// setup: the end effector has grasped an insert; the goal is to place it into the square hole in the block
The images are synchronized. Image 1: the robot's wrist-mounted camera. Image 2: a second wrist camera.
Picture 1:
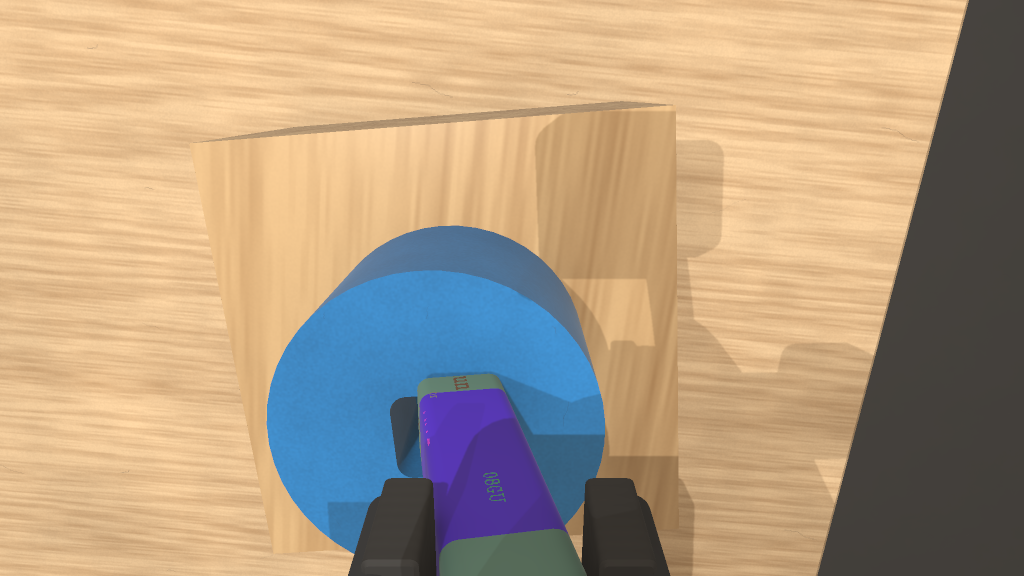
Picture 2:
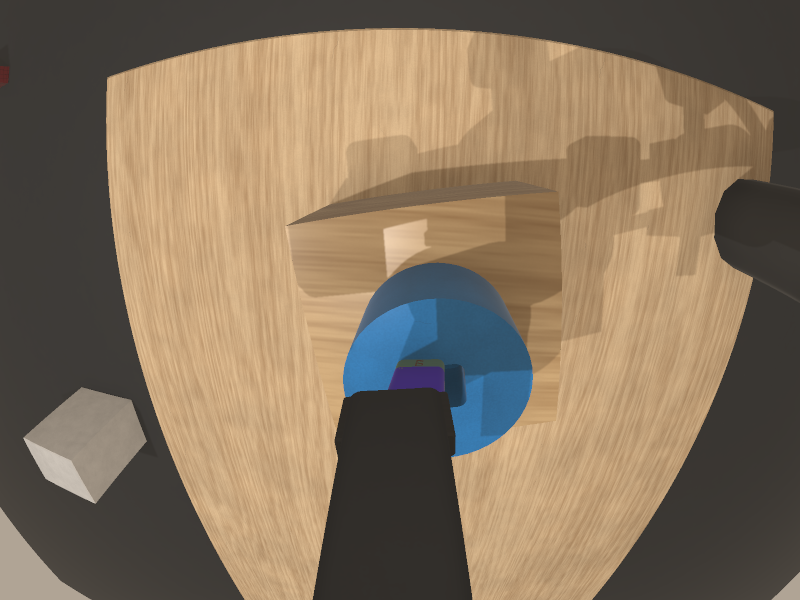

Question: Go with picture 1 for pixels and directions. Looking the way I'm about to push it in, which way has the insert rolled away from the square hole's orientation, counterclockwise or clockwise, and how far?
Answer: Clockwise, 4.4°.
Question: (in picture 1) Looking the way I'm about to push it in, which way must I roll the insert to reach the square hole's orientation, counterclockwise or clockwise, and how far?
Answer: Counterclockwise, 4.4°.
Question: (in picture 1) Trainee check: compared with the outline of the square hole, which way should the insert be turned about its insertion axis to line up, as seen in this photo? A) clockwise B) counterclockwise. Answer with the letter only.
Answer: B
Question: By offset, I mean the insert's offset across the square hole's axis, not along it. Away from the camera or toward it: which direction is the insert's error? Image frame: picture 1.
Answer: Toward the camera.
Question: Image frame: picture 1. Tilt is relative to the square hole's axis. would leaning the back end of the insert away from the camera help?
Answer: yes
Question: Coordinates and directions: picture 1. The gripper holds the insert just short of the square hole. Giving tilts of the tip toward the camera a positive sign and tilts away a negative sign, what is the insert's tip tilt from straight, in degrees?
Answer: -3.9°
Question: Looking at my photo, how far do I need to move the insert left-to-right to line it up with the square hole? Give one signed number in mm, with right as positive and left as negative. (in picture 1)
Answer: -4 mm
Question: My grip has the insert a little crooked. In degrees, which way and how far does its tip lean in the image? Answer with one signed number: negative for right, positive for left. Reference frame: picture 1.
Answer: 10.3°
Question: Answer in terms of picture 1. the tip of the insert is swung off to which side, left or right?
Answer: left
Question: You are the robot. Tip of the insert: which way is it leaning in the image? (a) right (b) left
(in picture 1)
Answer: b
